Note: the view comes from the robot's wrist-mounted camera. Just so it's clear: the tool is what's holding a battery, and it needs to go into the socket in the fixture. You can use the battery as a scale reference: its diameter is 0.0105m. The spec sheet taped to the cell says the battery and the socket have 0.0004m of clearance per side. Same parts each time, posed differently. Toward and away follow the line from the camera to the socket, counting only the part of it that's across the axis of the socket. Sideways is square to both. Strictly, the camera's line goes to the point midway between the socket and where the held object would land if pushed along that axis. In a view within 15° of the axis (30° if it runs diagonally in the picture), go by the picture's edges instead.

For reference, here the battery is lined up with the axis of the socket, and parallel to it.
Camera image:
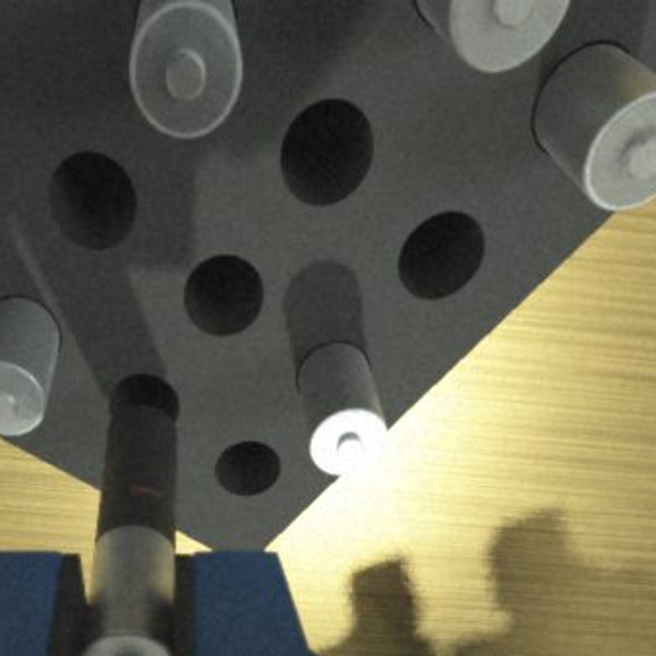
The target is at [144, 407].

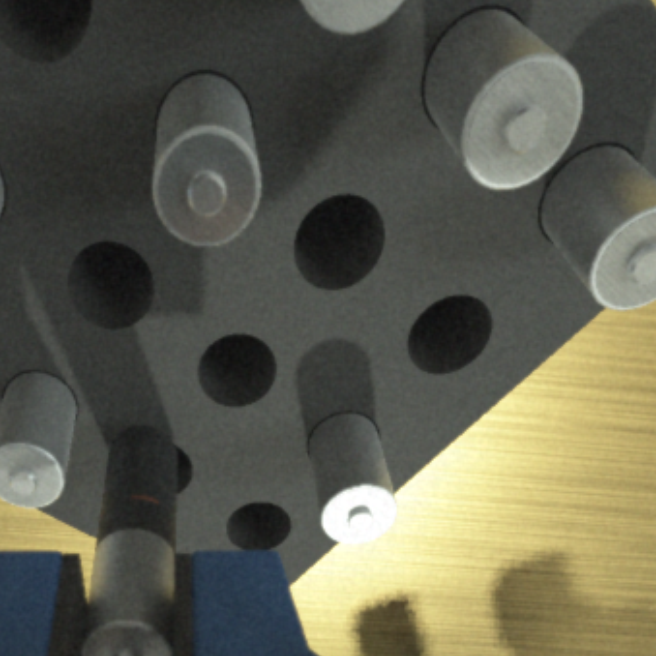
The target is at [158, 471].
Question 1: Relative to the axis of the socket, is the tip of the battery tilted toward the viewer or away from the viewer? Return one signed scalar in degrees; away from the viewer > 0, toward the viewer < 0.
6
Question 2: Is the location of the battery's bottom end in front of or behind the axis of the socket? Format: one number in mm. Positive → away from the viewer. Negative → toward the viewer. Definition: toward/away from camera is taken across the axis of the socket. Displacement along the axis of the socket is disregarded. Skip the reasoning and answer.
-4.1
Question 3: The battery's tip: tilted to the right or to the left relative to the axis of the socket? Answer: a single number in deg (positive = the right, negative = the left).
0

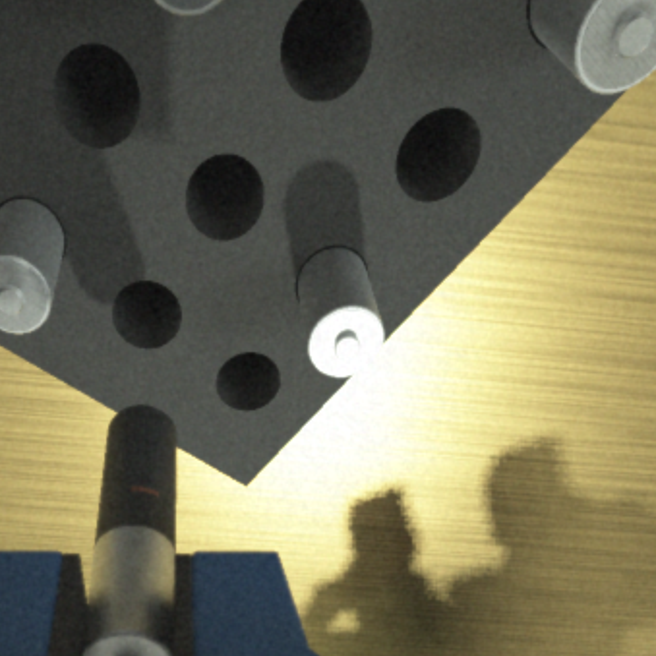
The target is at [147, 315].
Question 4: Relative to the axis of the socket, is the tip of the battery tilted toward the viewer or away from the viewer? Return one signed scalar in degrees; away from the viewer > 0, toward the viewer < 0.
2
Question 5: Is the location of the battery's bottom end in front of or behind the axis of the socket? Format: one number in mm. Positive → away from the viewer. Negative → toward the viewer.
7.0
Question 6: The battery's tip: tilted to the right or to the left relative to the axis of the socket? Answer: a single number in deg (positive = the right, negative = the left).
0

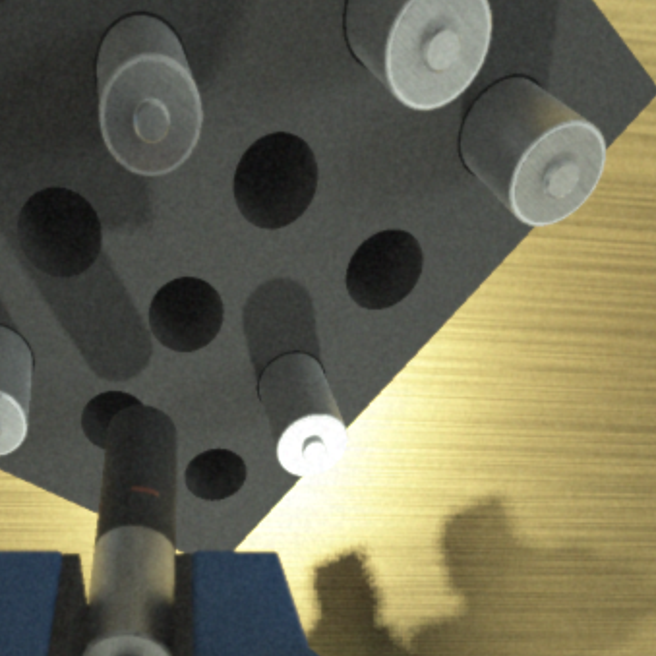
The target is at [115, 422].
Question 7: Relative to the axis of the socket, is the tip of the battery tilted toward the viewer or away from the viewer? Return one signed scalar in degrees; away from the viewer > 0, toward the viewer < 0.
0
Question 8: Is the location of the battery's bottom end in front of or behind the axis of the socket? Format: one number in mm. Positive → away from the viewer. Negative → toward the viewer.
-4.8
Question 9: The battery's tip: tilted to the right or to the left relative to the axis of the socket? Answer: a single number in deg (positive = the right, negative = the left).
5

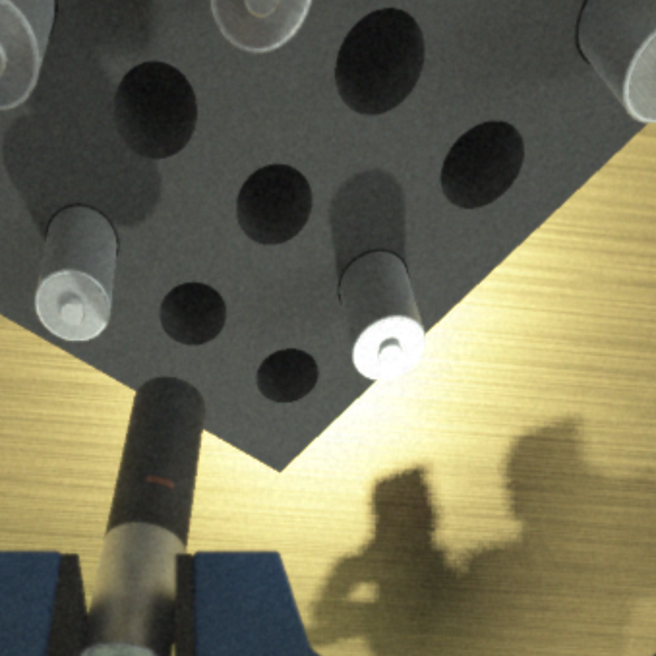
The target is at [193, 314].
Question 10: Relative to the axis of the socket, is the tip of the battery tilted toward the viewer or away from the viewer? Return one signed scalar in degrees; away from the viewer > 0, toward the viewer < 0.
-3
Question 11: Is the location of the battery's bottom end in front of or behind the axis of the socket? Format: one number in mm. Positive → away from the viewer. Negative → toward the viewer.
-2.1
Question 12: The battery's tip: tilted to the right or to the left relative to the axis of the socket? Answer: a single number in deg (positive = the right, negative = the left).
6

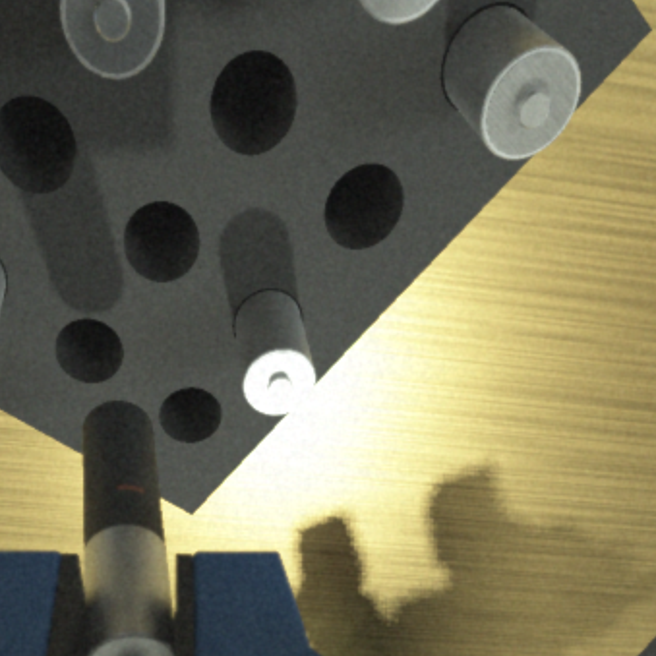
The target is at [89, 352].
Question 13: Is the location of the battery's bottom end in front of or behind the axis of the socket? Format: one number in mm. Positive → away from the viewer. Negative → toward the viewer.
0.7
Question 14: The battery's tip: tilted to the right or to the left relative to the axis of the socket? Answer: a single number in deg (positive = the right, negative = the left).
-4

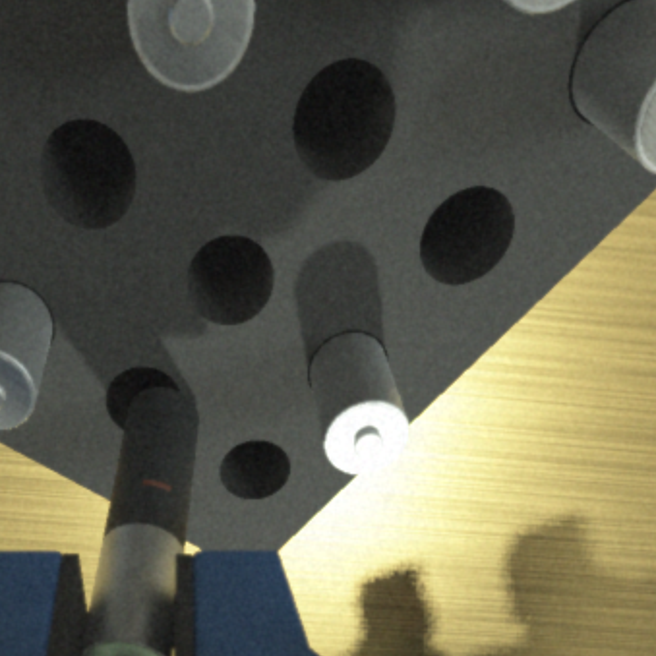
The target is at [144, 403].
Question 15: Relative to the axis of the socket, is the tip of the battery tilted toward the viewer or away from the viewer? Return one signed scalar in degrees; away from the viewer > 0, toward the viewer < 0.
-7
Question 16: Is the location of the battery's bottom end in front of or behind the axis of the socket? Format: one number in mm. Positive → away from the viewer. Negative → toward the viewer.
1.4
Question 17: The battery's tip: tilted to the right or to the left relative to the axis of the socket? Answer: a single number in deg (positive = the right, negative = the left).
4

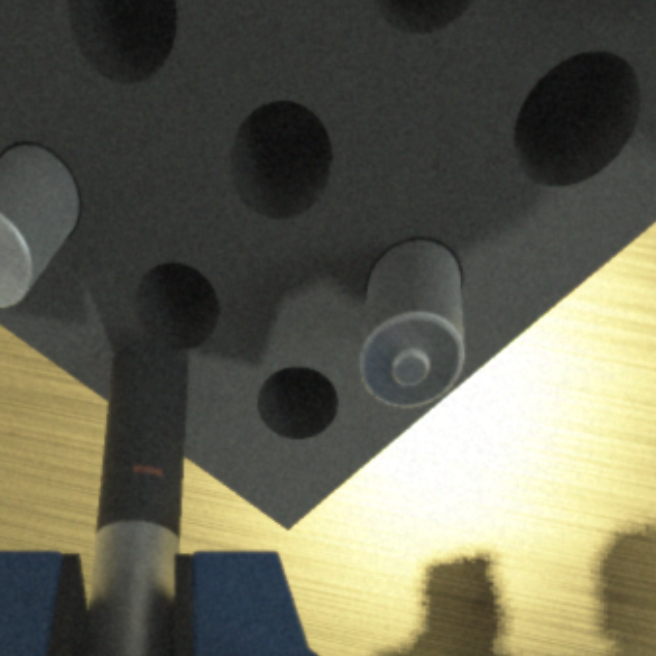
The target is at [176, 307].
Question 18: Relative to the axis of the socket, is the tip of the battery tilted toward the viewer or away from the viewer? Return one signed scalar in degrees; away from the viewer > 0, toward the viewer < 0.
-15
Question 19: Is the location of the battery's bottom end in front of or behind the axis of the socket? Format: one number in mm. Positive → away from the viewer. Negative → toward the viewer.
8.3
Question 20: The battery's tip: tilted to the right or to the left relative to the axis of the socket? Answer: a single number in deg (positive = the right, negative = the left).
-16
